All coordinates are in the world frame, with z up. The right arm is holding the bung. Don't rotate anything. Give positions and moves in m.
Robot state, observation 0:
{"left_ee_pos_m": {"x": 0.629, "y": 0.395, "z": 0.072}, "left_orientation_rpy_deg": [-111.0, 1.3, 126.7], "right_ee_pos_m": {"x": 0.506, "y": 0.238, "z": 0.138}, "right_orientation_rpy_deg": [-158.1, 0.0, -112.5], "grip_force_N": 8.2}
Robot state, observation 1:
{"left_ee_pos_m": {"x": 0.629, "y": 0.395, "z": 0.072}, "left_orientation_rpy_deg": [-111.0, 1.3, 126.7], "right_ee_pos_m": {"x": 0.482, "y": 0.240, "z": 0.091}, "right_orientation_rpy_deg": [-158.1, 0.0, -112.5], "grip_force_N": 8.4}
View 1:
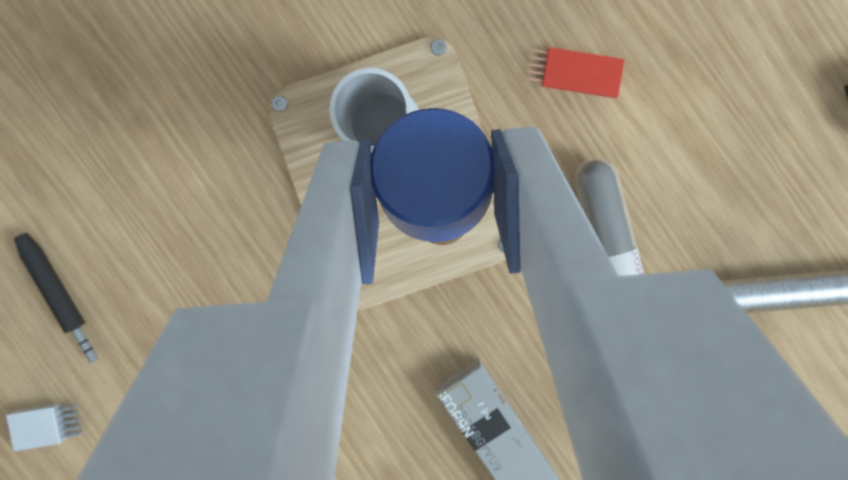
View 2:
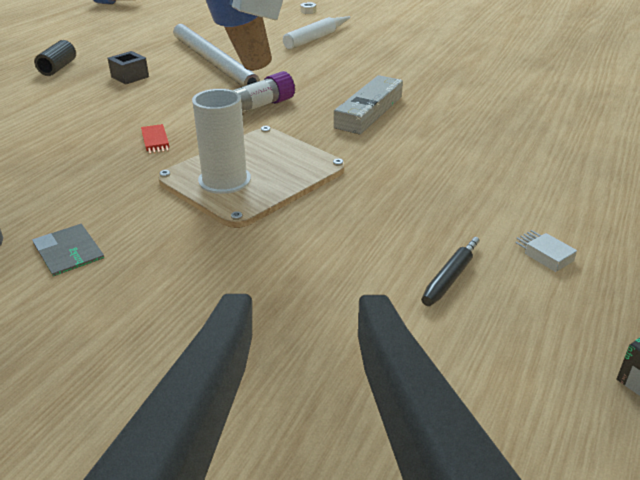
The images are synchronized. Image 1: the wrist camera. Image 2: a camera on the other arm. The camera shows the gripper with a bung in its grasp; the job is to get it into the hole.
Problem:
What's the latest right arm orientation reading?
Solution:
[-158.1, 0.0, -112.5]
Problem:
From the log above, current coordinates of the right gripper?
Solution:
{"x": 0.482, "y": 0.240, "z": 0.091}
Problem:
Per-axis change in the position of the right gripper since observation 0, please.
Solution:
{"x": -0.024, "y": 0.002, "z": -0.047}
